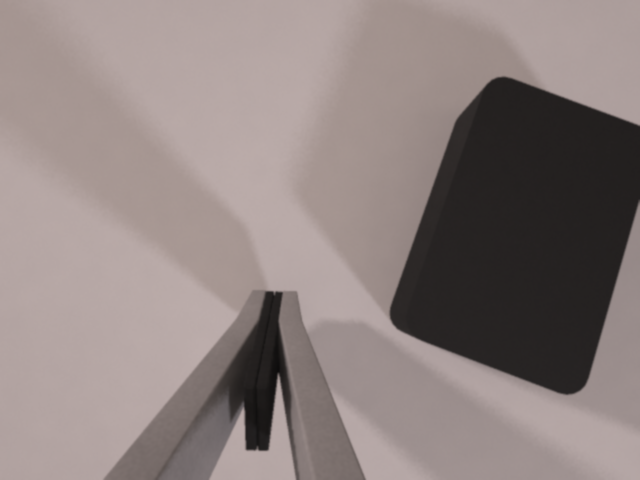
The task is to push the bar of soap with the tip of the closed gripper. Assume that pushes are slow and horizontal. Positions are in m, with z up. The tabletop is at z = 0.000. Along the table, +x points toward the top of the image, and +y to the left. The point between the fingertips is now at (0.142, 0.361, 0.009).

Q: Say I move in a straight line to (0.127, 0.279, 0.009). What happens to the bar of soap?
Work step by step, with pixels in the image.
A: The push goes from (274, 315) to (543, 365).
In the image, it goes mostly right.
The center of mass is at (513, 234). Projected to the push's height, it's at (508, 235).
The push's line passes below the center of mass.
Pushing right, below the center of mass, turns it counterclockwise.
Answer: It slides, and turns counterclockwise by about 45° (seen from above).

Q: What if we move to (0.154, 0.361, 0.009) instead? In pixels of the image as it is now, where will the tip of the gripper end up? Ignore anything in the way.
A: (275, 278)
